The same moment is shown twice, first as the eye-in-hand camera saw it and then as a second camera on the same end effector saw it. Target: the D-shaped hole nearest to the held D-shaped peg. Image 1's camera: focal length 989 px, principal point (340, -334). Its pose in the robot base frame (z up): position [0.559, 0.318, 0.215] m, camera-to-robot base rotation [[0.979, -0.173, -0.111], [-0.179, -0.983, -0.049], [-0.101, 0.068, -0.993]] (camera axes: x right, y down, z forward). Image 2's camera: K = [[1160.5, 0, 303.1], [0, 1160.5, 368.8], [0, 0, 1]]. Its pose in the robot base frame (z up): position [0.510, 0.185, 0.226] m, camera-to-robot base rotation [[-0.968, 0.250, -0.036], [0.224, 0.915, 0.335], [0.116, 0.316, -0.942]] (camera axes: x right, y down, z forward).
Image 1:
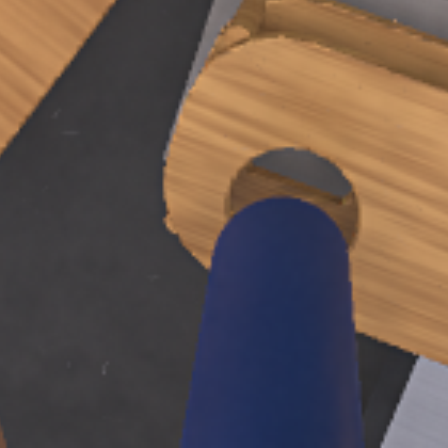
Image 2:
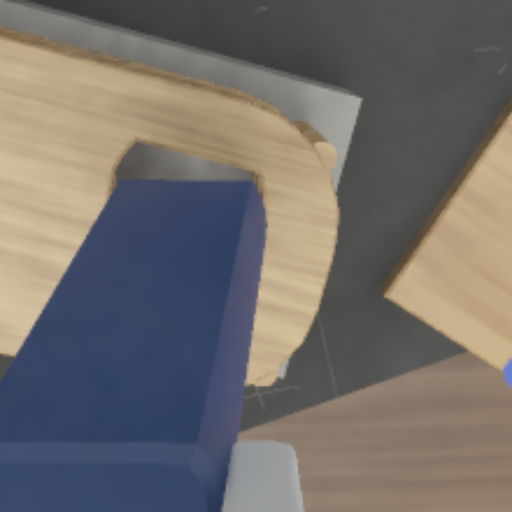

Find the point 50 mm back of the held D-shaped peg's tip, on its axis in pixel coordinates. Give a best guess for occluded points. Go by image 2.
(136, 369)
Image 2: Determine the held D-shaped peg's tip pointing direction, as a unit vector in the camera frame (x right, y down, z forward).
[0.02, -0.42, 0.91]
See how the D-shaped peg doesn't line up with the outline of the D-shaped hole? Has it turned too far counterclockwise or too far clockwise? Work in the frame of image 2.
counterclockwise
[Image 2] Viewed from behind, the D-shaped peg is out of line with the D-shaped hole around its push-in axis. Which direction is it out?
Counterclockwise
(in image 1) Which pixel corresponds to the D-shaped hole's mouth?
(292, 213)
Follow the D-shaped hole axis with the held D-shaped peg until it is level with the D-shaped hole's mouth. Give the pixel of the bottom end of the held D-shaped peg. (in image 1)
(293, 211)
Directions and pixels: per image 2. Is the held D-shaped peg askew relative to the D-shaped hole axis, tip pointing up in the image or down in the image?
up
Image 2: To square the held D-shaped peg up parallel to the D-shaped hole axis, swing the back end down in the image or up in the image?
up
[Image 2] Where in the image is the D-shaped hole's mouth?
(187, 201)
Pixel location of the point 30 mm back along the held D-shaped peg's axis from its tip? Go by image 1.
(275, 393)
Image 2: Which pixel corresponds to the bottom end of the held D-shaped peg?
(188, 221)
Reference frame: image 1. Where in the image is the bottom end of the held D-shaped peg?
(280, 262)
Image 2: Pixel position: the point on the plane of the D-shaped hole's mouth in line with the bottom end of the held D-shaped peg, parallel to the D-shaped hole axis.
(186, 203)
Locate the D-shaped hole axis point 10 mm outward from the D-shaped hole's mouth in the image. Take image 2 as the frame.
(188, 213)
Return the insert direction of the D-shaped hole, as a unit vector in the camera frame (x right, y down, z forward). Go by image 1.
[0.10, -0.07, 0.99]
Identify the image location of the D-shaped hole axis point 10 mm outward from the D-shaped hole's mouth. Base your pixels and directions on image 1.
(283, 250)
